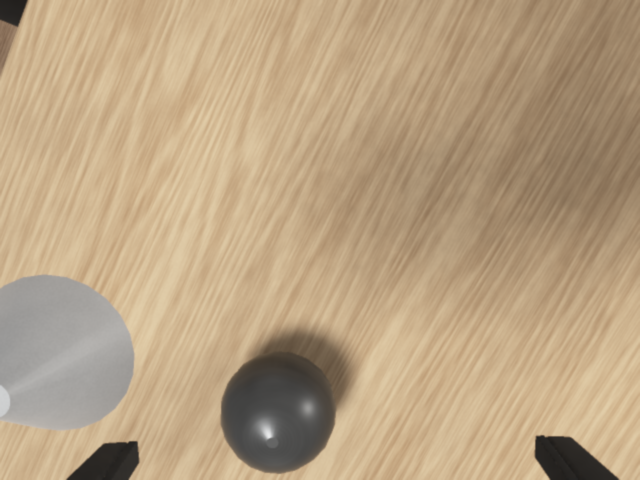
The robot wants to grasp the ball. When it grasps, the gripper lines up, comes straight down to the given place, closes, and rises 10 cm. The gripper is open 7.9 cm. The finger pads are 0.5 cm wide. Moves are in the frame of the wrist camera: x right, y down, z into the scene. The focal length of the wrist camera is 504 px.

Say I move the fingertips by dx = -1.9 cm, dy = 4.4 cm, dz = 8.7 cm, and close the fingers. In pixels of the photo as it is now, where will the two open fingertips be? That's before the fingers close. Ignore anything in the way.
(172, 472) and (384, 469)

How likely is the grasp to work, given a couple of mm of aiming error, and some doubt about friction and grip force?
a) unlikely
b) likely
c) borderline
a
